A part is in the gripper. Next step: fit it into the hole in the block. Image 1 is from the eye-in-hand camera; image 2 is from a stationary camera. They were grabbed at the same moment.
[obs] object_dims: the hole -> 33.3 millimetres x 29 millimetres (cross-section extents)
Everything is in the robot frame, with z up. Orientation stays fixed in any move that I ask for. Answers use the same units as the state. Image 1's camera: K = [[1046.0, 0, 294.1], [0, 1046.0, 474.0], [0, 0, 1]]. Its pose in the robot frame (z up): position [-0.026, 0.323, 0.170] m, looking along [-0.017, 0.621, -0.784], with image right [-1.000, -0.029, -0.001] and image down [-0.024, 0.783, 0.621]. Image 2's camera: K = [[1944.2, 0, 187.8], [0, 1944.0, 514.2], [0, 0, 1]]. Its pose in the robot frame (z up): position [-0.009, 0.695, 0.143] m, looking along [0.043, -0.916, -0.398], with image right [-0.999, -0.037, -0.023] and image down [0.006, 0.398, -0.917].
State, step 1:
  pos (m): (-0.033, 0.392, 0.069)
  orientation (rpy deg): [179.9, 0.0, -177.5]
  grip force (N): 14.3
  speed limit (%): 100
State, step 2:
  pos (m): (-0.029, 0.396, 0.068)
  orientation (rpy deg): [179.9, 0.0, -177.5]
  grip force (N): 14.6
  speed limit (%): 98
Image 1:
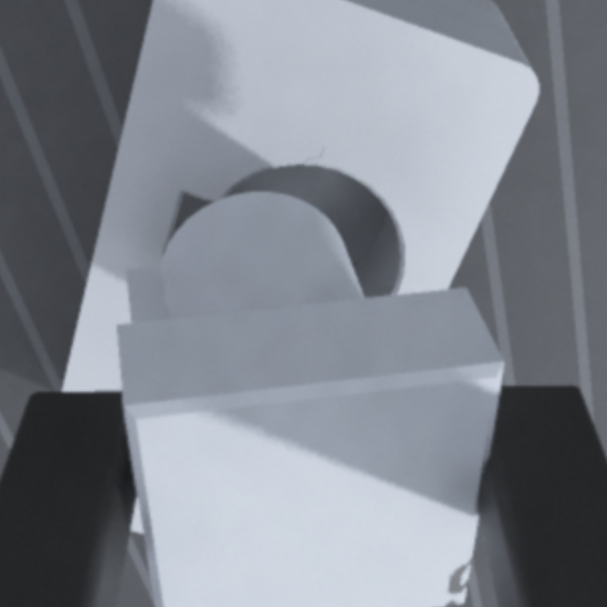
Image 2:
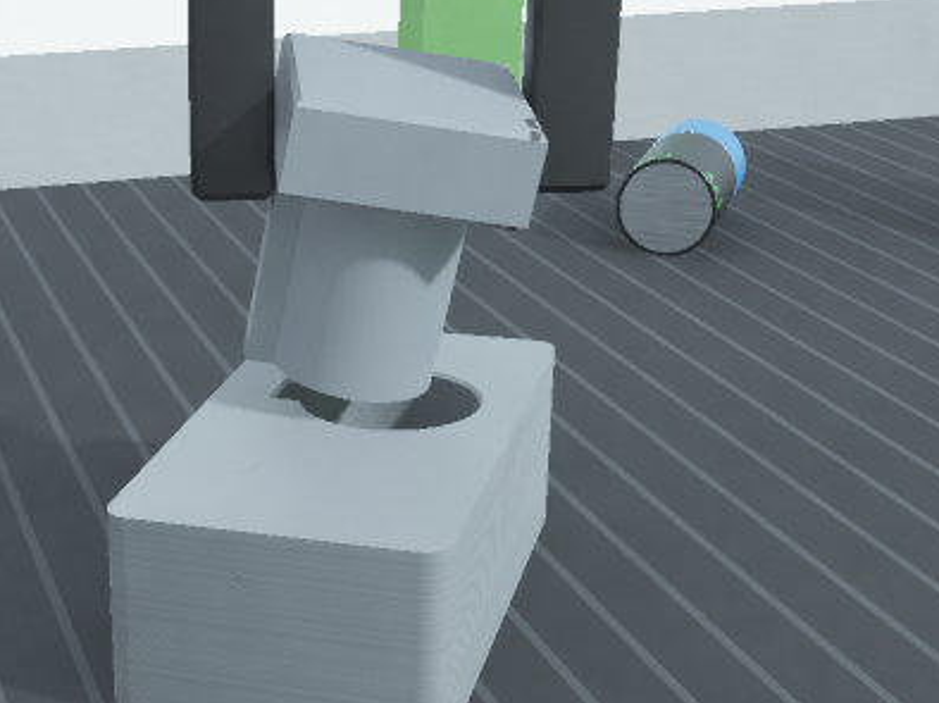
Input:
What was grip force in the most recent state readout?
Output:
14.6 N
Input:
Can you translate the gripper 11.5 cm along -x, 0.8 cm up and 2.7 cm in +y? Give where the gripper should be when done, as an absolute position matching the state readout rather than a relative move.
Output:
(-0.144, 0.423, 0.076)
